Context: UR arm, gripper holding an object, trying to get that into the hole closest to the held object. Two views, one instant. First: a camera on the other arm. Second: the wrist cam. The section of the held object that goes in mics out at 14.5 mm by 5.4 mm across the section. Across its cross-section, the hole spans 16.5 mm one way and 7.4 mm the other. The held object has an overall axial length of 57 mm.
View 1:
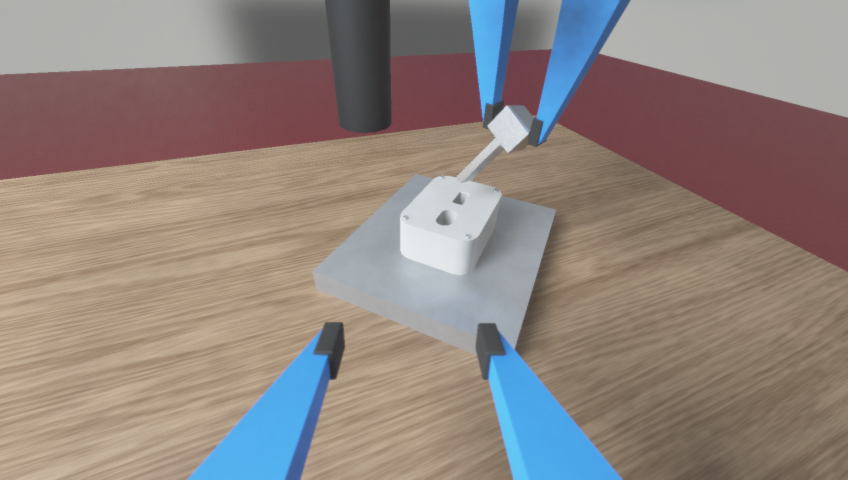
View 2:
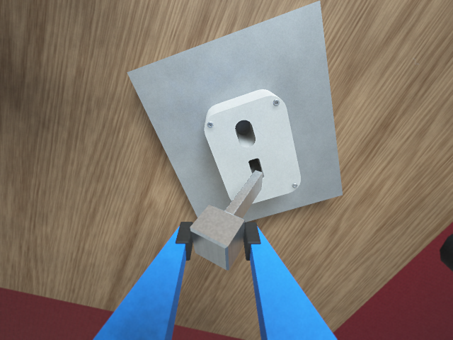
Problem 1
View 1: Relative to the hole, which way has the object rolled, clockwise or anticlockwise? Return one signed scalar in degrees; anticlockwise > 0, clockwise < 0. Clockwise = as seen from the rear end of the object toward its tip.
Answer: -20
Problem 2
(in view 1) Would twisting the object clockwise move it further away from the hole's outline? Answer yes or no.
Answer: Yes
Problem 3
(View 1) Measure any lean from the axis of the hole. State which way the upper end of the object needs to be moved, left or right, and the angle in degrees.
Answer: Left, 33 degrees
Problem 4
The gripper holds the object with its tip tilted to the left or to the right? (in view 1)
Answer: The tip is tilted to the left.
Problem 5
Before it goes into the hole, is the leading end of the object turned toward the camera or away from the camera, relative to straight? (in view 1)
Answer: away
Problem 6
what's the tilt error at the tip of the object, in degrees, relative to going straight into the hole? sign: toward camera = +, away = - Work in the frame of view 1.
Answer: -10°
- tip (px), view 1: (463,179)
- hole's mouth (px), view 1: (461,198)
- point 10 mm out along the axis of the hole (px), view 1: (462,185)
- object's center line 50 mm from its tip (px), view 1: (517,126)
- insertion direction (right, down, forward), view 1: [-0.03, 0.78, 0.62]
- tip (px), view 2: (258,179)
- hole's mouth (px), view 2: (256,169)
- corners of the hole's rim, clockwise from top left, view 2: (248,161), (258,158), (264,178), (254,181)
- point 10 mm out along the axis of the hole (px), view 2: (258,176)
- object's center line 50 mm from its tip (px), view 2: (216,239)
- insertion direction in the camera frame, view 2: [-0.04, -0.44, 0.90]
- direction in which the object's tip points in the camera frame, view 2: [0.50, -0.55, 0.67]
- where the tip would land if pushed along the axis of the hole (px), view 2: (255,168)
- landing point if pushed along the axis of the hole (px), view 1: (461,199)
